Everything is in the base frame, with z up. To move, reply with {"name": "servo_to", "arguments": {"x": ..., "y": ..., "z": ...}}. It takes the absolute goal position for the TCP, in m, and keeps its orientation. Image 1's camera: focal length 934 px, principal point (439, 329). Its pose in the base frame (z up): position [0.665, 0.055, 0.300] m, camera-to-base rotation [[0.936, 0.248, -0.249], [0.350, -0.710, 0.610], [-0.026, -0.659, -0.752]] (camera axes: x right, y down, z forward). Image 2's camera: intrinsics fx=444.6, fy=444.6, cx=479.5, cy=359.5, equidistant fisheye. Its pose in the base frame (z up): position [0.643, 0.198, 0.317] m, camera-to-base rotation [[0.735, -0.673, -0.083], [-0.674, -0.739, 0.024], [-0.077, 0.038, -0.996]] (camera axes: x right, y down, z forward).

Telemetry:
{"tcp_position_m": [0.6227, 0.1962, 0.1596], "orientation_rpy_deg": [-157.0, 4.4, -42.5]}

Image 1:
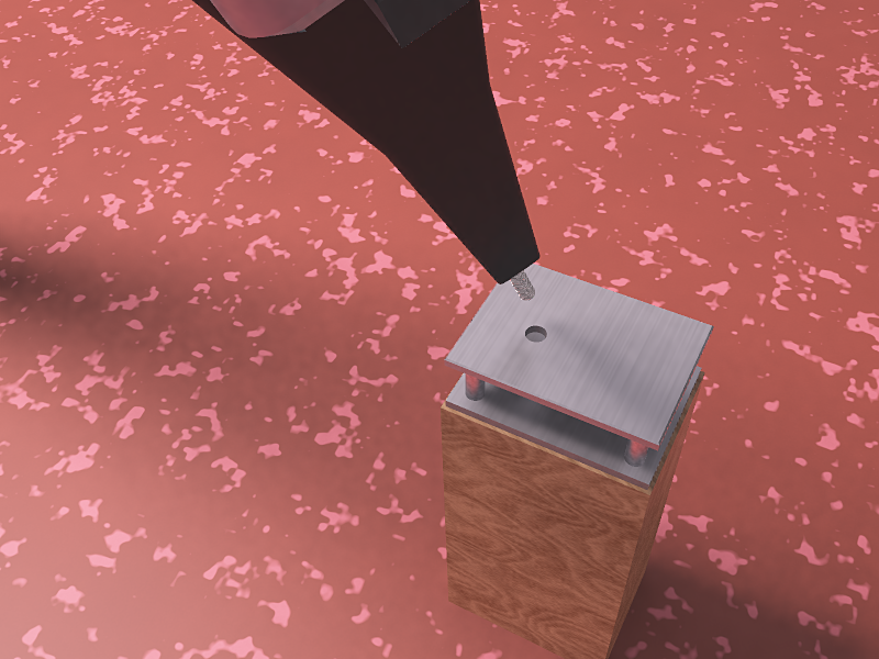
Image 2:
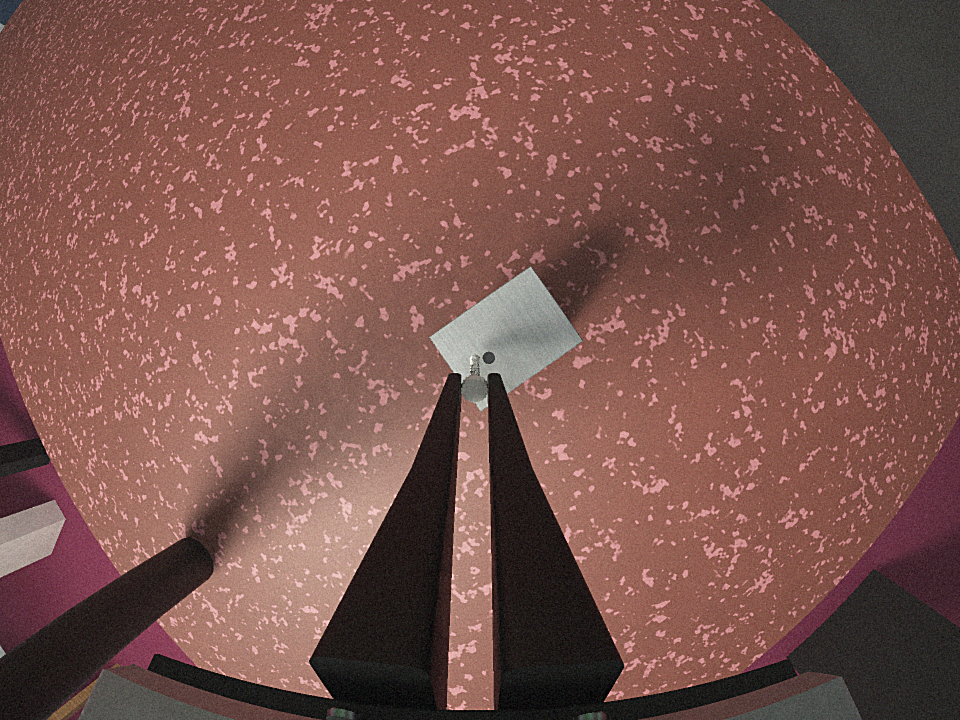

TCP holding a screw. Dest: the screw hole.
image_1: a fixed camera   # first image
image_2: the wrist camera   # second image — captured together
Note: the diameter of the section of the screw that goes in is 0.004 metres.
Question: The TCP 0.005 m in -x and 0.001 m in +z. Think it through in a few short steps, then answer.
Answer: Now at [0.6227, 0.1962, 0.1596]
Move by [-0.0050, 0.0000, 0.0010]
x: 0.6227 - 0.0050 = 0.6177
y: 0.1962 + 0.0000 = 0.1962
z: 0.1596 + 0.0010 = 0.1606
Answer: {"name": "servo_to", "arguments": {"x": 0.6177, "y": 0.1962, "z": 0.1606}}
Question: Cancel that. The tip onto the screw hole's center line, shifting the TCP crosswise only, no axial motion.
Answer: {"name": "servo_to", "arguments": {"x": 0.6263, "y": 0.1929, "z": 0.1596}}
